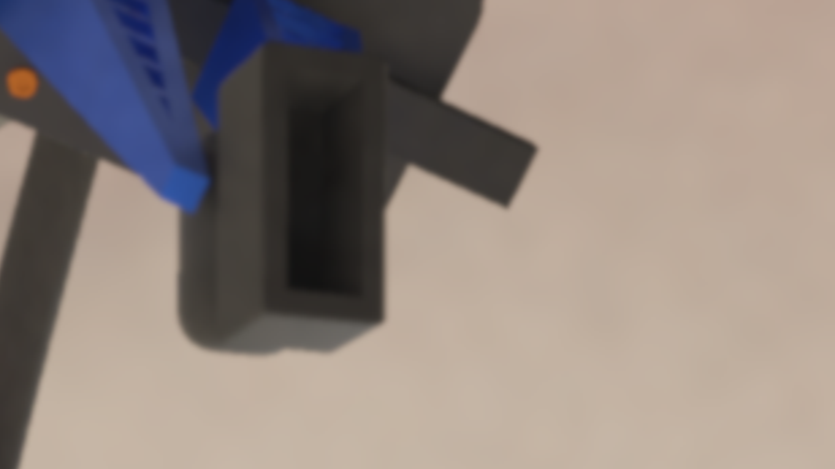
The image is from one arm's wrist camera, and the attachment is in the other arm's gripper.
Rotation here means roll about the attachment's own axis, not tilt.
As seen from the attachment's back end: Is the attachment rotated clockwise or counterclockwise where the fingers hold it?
clockwise

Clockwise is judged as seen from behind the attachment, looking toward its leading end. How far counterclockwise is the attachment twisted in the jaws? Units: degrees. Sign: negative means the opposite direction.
-17

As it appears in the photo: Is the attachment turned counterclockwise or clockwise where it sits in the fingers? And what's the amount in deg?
counterclockwise, 17°
